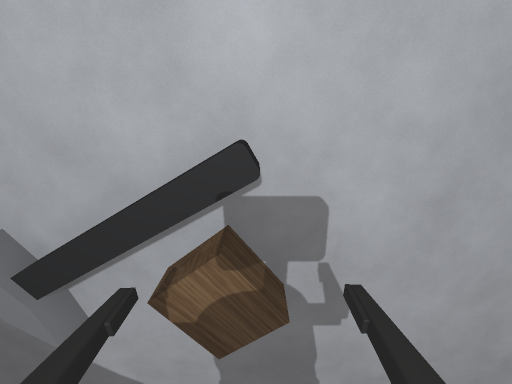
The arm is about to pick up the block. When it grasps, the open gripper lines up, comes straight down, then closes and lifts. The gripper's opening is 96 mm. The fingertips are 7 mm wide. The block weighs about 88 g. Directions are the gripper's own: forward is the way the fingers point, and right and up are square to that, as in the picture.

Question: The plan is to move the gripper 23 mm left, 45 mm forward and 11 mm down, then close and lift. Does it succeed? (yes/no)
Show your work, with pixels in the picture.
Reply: Open fingertips: (145, 252) and (282, 250)
Their height above the table: 13 mm
Way in: clear.
The fingers overlap it by 21 mm from their tips.
They meet a corner or a slope.
That's too steep for friction to hold.
Answer: no
